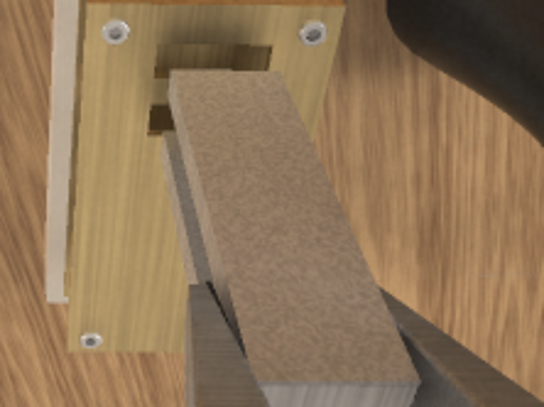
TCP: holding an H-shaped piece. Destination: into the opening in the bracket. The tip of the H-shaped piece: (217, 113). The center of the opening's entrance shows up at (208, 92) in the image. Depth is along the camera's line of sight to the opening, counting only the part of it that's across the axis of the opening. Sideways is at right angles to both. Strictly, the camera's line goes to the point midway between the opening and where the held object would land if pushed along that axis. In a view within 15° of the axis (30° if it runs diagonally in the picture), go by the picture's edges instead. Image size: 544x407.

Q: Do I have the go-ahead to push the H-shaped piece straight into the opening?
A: Yes. It's lined up and straight, so push it straight in.
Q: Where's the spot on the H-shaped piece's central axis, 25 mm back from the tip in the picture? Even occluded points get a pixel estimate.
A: (246, 201)
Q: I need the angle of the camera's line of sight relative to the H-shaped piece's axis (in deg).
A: 38.0
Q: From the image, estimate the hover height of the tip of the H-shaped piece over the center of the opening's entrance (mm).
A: 7.3
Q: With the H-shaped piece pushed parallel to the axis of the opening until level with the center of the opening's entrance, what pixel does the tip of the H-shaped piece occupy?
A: (210, 91)
